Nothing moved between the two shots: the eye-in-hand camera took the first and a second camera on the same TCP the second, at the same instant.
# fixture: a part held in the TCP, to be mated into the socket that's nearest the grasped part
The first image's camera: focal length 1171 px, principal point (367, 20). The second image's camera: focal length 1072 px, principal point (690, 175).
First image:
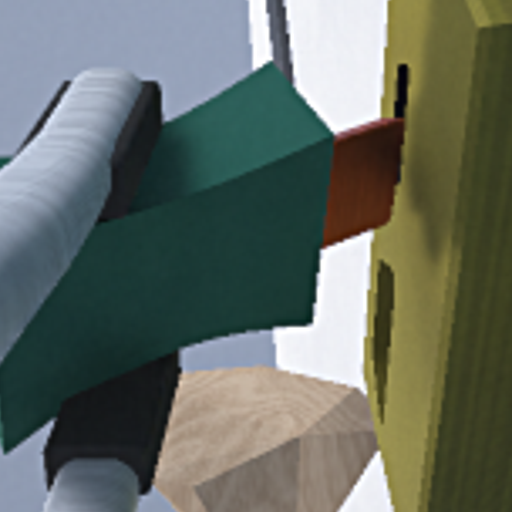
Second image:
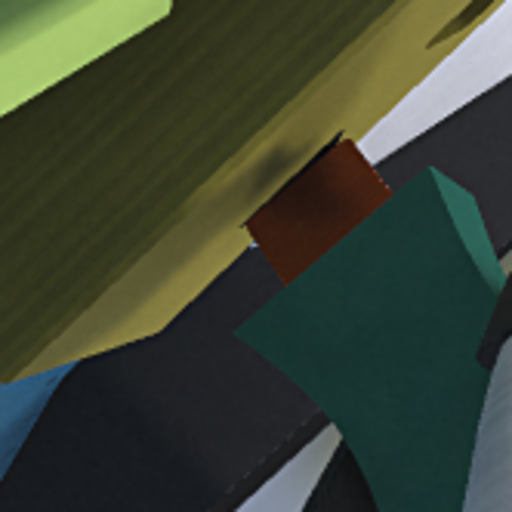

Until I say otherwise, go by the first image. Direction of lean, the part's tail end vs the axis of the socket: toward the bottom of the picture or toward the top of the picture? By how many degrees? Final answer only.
Down, 12 degrees
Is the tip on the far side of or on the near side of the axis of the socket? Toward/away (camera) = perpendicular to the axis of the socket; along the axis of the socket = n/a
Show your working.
The first image: tip at (388, 162), socket at (399, 116)
The second image: tip at (304, 184), socket at (296, 178)
Let g be the gap along the axis, d the offset away from the first image's camera, and s the offset downward in the first image
s ≈ 6.4 mm
In the first image it looks 2.0 mm out along the axis: 0.98 g + 0.2 d = 2.0
In the second image it looks 0.2 mm across the axis (right is positive): 0.81 d + 0.58 s = 0.2
Solving: g = 2.9 mm, d = -4.3 mm
Answer: Near side
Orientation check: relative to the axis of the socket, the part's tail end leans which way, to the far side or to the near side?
Near side
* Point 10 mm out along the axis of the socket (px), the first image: (332, 121)
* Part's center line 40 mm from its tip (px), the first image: (123, 257)
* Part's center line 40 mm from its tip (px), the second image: (453, 390)
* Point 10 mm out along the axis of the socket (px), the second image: (341, 224)
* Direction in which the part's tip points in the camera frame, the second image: [-0.63, -0.70, 0.34]
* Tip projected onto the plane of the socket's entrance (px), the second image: (290, 170)
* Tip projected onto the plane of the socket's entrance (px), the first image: (409, 160)
